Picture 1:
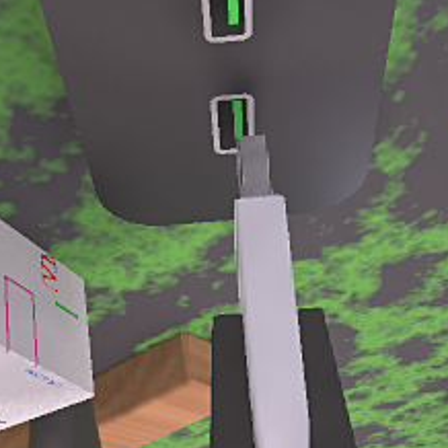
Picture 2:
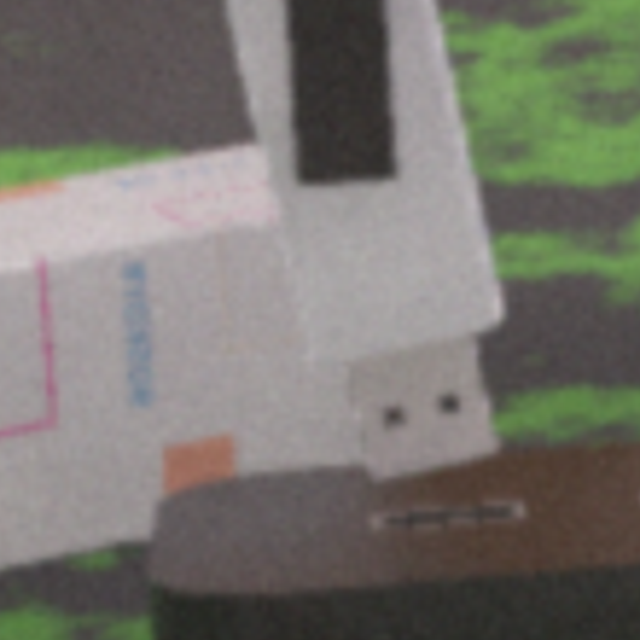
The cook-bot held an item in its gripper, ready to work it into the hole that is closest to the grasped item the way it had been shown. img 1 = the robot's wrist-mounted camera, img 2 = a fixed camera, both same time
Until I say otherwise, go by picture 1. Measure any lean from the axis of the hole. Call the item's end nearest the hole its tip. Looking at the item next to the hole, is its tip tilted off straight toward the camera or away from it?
Its tip is tilted off toward the camera.
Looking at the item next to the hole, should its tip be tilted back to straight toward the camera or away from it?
Its tip should be tilted back away from the camera.
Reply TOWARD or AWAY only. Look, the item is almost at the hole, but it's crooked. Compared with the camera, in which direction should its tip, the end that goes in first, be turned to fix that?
AWAY
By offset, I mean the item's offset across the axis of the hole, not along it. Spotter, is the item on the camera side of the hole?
No
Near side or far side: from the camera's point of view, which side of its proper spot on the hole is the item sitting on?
Far side
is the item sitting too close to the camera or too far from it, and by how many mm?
too far from the camera, 1.1 mm
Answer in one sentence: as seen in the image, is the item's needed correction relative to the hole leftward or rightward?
Its needed correction is leftward.
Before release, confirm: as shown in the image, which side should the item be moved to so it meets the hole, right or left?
Left
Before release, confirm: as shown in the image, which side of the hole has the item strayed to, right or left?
Right
